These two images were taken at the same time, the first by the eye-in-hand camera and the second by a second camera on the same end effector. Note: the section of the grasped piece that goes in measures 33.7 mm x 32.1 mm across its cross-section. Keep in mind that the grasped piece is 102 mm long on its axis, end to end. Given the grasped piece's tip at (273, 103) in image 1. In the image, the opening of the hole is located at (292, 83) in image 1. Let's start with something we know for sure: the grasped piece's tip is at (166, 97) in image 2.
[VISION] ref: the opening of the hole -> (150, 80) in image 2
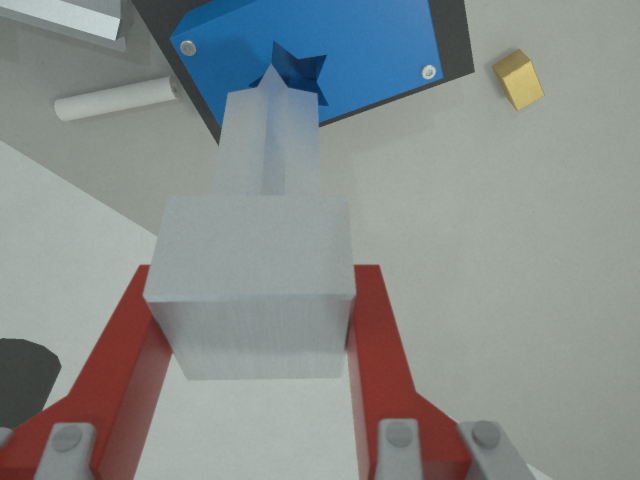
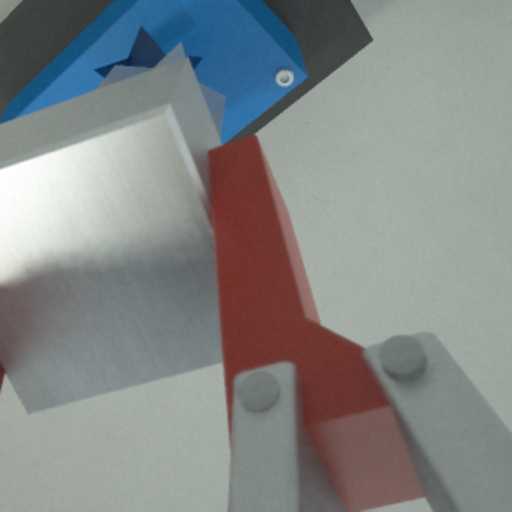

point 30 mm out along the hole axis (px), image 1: (290, 116)
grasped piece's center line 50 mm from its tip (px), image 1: (267, 196)
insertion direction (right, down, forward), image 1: [-0.03, -0.66, 0.75]
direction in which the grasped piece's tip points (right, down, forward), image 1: [-0.03, -0.78, 0.62]
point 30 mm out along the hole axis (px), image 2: (143, 122)
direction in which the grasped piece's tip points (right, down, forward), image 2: [0.08, -0.36, 0.93]
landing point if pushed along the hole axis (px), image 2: (169, 72)
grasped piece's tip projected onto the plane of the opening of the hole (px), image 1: (276, 84)
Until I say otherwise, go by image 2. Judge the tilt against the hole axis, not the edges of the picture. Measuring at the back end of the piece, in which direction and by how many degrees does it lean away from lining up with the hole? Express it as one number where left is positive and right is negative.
+5°
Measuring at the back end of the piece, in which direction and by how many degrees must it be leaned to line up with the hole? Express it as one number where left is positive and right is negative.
-5°
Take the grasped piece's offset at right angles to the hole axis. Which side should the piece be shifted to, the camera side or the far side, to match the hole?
The far side, 4 mm.
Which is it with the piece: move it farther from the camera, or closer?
Move it farther from the camera, 4 mm.
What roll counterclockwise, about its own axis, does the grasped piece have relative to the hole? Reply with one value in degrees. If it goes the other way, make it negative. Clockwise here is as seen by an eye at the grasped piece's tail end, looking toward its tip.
-22
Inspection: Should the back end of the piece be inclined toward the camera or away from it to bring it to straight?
The back end should be inclined 8° away from the camera.
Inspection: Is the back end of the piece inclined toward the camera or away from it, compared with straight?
The back end is inclined 8° toward the camera.
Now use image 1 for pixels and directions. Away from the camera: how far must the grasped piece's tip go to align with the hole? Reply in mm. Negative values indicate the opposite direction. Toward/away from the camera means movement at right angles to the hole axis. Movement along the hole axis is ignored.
-1
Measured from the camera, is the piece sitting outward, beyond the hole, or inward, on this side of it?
Outward
